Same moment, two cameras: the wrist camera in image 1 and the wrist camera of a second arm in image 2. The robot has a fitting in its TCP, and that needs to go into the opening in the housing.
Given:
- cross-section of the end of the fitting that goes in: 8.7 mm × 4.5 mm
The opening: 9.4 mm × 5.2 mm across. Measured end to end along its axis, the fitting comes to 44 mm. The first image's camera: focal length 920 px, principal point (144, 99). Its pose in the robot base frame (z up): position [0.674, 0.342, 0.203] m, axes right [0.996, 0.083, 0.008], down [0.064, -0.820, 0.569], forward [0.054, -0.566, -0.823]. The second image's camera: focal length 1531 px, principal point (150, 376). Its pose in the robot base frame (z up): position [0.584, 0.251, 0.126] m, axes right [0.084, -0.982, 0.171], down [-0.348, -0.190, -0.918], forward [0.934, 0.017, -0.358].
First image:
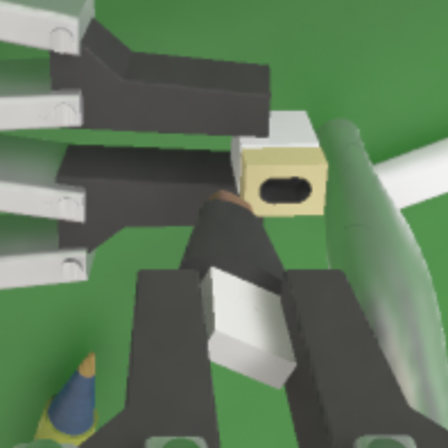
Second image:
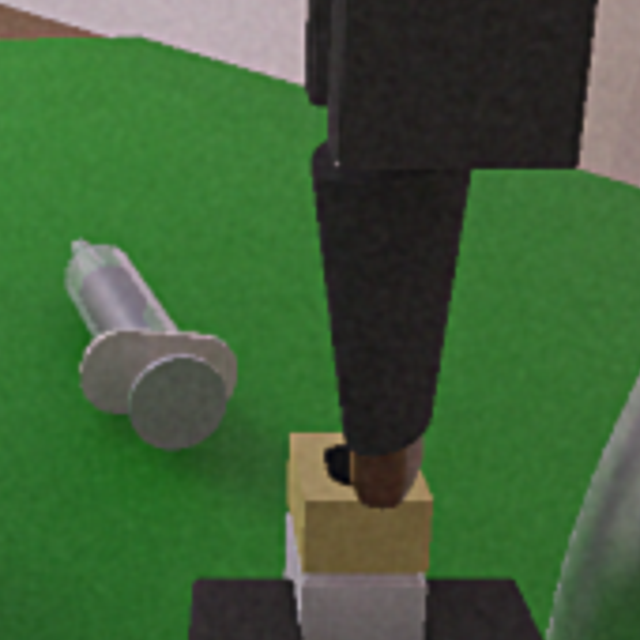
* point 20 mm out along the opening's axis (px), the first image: (304, 252)
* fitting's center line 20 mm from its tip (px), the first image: (236, 262)
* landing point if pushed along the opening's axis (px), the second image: (385, 516)
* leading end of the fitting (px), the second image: (386, 489)
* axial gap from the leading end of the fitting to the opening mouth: 2.4 mm
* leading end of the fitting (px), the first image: (230, 202)

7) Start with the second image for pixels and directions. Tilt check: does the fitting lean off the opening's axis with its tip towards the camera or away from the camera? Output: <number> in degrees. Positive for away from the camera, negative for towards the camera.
3.3

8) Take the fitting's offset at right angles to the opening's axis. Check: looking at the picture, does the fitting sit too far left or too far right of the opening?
Too far right

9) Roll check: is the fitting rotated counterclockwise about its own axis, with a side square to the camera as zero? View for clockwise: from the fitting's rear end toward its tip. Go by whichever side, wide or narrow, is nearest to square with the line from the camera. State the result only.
no
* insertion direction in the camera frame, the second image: [0.00, 0.94, 0.35]

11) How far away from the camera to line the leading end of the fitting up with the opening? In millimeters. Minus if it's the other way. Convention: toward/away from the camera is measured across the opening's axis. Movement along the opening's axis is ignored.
10.1

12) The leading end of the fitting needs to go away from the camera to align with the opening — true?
yes
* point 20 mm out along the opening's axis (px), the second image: (369, 246)
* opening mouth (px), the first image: (285, 190)
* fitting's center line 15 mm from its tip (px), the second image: (391, 318)
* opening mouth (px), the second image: (357, 465)

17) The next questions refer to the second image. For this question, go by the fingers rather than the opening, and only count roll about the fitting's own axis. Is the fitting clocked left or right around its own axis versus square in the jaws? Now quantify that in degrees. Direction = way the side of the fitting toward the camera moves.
24.9° left
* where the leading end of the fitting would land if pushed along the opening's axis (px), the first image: (228, 195)

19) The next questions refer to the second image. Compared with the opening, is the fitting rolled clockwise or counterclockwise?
clockwise

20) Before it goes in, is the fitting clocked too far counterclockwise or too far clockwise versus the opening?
clockwise
